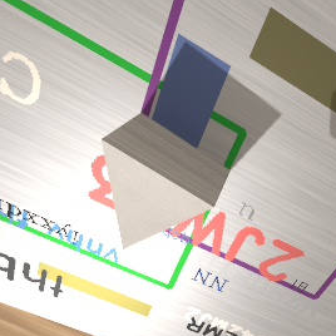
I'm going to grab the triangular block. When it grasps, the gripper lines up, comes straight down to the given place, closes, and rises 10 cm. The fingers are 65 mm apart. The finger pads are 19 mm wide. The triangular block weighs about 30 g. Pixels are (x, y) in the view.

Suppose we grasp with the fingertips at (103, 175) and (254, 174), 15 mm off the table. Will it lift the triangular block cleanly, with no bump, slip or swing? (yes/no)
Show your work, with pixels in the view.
Way in: clear.
The fingers overlap it by 22 mm from their tips.
Width at the pads: 38 mm
Once gripped, the pads press on it head-on.
Weight: about 30 g
Center of mass: (162, 182), 6 mm horizontally from the middle of where it's gripped
The pads can hold that.
Answer: yes
